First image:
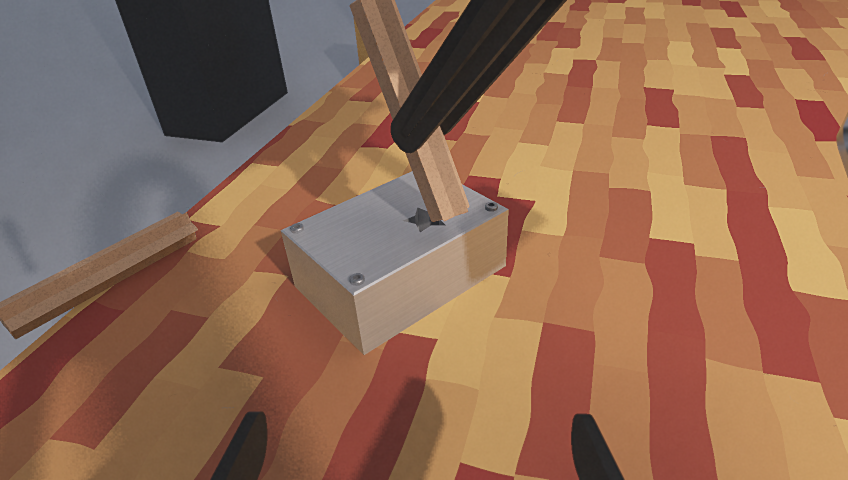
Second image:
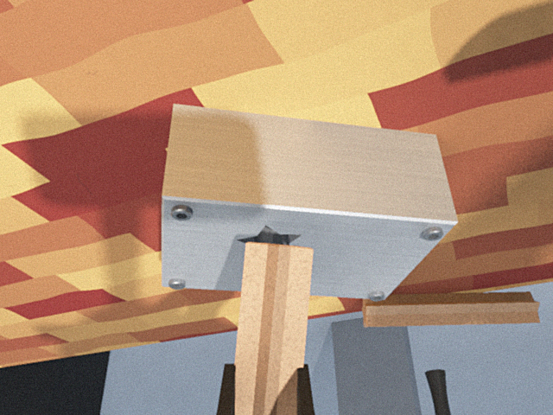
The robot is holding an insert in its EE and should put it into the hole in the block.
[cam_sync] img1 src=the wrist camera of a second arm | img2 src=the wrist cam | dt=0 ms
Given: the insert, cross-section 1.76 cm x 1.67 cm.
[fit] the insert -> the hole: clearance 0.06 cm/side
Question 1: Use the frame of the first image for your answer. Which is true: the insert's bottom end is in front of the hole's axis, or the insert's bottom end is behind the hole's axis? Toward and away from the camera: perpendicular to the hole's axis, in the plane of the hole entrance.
In front

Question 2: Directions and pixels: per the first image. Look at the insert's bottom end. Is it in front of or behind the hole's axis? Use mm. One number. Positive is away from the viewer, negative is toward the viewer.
-12.7

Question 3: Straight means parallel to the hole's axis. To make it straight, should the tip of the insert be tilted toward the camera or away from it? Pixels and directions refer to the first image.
The tip should be tilted 24° away from the camera.

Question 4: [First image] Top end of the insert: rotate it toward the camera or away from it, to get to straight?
Toward

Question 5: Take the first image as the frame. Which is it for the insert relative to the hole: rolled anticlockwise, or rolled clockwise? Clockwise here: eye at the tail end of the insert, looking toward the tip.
Clockwise

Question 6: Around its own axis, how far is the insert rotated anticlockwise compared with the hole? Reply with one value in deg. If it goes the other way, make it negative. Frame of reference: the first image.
-6

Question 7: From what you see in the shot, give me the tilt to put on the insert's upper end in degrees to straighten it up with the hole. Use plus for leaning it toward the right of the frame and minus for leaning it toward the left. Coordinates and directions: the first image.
18°

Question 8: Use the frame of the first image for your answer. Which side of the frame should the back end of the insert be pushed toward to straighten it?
Right
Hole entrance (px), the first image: (425, 218)
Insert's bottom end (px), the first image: (452, 215)
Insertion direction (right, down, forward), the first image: [0.05, 0.80, 0.59]
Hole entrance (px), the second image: (270, 242)
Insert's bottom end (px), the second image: (279, 244)
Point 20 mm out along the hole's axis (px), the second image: (271, 304)
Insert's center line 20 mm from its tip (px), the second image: (273, 320)
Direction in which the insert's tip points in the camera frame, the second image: [0.09, -0.99, 0.07]
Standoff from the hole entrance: 10.0 mm
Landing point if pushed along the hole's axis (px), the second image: (279, 212)
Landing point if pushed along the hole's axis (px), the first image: (452, 234)

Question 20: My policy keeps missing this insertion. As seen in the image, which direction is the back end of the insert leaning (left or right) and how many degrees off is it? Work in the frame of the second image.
Left, 6 degrees

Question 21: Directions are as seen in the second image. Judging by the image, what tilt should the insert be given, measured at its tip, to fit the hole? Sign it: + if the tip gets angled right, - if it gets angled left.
-6°
